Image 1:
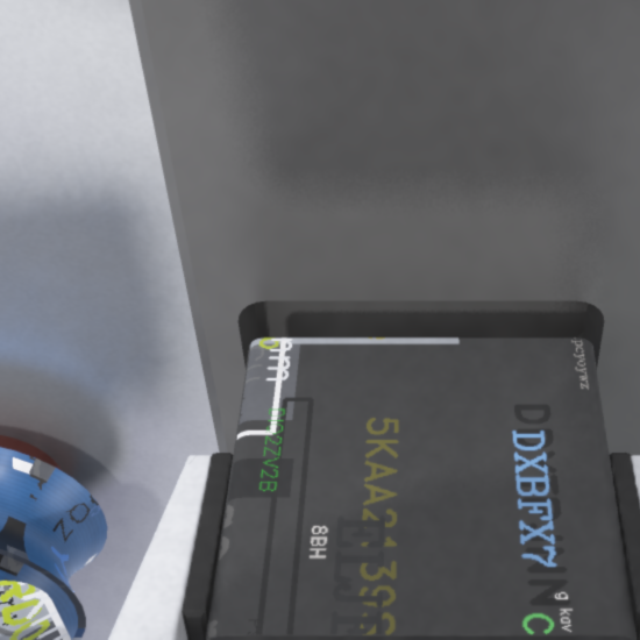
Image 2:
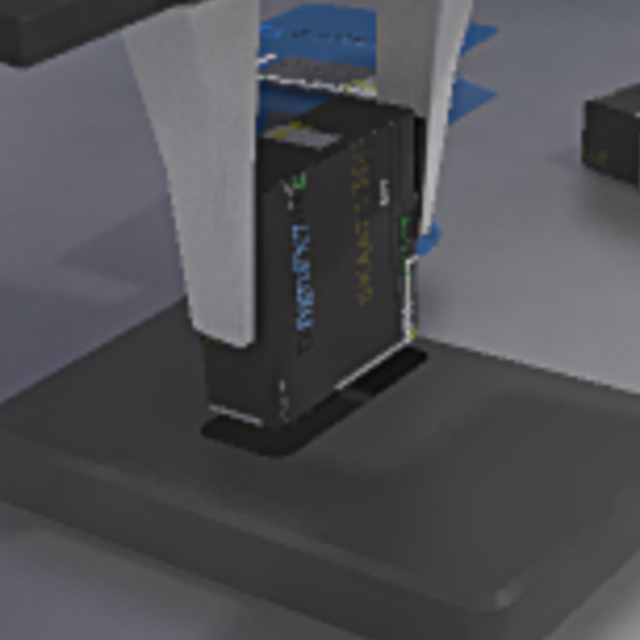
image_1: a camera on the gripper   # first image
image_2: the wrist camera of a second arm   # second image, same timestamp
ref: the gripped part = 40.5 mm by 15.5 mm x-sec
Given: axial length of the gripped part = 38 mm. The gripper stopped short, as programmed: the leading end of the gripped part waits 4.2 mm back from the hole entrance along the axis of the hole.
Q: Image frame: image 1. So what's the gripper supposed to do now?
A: It's lined up and straight, so slide it straight in.
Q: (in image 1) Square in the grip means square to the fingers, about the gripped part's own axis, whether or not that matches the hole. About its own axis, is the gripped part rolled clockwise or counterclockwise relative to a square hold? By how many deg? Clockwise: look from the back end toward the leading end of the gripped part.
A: 0°
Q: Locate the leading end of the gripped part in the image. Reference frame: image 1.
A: (421, 381)
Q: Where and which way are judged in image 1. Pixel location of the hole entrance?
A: (421, 356)
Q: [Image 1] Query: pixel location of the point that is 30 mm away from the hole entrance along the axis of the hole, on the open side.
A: (421, 565)
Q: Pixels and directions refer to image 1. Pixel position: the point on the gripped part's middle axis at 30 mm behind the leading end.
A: (421, 601)
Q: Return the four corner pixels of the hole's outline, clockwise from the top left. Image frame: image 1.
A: (234, 301), (607, 301), (590, 406), (251, 406)
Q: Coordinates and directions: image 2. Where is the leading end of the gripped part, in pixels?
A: (315, 369)
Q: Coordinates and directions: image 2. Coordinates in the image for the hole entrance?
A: (317, 392)
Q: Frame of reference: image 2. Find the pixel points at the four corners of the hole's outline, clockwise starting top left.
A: (190, 432), (348, 330), (437, 353), (282, 462)
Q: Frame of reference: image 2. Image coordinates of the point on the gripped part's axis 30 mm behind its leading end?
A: (305, 193)
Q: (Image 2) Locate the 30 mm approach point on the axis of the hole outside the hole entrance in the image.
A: (306, 220)
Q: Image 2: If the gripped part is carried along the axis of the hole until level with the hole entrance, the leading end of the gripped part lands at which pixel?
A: (317, 392)
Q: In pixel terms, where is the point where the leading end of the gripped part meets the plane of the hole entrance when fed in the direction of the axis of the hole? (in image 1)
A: (421, 356)
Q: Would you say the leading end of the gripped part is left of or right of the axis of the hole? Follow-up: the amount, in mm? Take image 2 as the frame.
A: 0.0 mm
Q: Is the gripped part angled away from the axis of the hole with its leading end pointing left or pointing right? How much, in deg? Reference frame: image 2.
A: 0°
